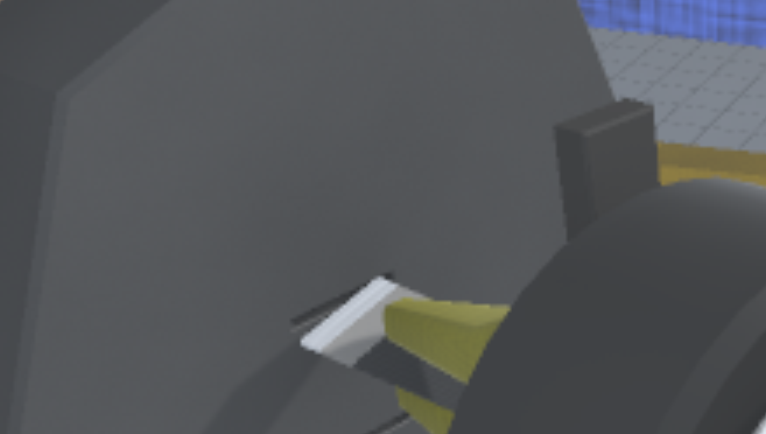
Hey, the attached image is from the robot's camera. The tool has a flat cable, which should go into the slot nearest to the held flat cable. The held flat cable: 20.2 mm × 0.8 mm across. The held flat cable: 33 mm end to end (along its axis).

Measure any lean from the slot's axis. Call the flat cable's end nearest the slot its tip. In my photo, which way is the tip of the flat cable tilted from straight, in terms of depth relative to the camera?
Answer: Toward the camera
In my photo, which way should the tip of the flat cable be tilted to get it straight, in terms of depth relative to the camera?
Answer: Away from the camera
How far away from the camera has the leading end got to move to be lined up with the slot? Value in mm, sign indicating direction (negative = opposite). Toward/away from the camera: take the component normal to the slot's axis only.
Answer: 2.0
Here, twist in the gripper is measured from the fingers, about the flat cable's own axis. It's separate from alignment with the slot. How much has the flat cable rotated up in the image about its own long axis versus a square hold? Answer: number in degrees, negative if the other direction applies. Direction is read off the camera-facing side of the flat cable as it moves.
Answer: -7
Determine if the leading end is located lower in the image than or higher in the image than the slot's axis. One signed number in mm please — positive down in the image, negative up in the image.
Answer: 1.7
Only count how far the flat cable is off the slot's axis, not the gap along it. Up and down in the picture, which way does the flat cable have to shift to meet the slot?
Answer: Up
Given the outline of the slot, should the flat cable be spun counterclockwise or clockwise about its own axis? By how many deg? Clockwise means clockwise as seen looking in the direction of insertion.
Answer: 4° clockwise
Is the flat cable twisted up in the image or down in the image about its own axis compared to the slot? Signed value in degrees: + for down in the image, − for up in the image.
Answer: 4
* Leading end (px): [340, 309]
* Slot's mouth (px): [344, 299]
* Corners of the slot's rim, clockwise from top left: [291, 320], [392, 271], [393, 280], [293, 329]
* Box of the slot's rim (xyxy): [291, 271, 393, 329]
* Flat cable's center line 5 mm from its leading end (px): [365, 320]
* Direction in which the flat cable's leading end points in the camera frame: [-0.90, -0.36, 0.26]
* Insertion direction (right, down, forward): [-0.81, -0.29, 0.51]
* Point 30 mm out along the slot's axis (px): [473, 355]
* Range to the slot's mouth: 25.8 cm
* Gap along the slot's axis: 2.2 mm
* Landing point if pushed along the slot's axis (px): [331, 305]
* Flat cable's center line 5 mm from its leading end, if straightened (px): [361, 318]
